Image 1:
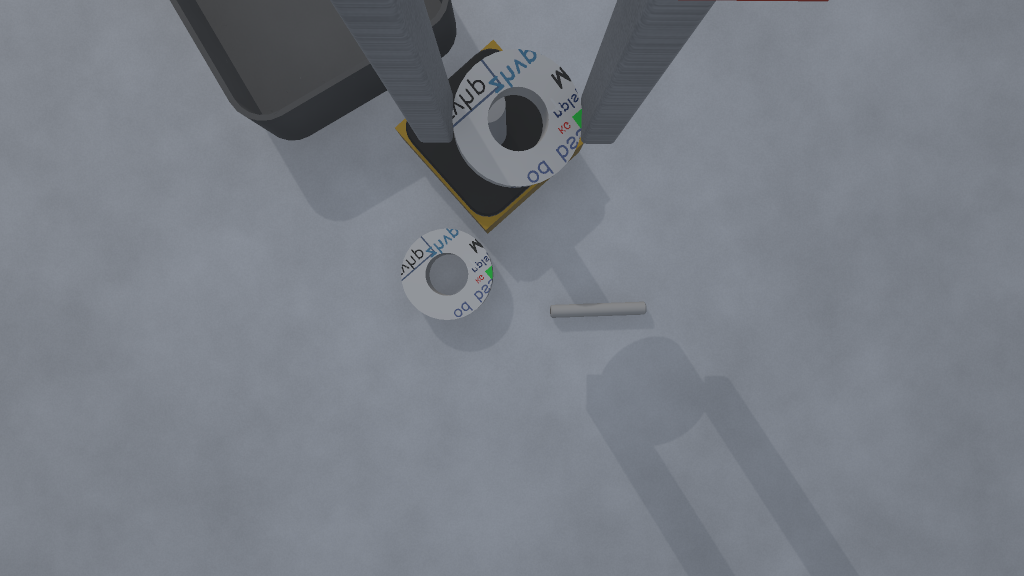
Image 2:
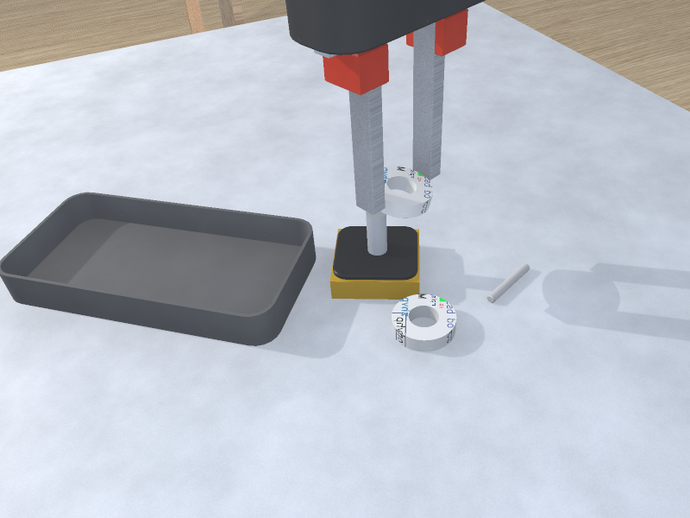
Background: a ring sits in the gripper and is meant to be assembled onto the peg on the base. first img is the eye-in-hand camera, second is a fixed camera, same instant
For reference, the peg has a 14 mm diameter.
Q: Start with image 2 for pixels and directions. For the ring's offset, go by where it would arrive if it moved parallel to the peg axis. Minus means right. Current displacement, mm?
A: -15.7 mm
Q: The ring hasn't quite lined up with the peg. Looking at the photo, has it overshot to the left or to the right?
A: It has overshot to the right.
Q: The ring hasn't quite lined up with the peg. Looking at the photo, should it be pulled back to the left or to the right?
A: It should be pulled back to the left.
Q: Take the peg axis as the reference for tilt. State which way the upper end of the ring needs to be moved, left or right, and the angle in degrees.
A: Left, 11.0 degrees
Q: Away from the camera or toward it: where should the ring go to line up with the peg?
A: Away from it
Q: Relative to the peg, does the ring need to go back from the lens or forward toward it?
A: Back from the lens, 1.0 mm.
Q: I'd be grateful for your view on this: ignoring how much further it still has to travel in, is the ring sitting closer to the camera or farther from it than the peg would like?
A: closer
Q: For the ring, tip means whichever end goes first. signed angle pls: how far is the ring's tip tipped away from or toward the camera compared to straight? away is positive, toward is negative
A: +2.2°
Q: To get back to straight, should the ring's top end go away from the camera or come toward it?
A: Away
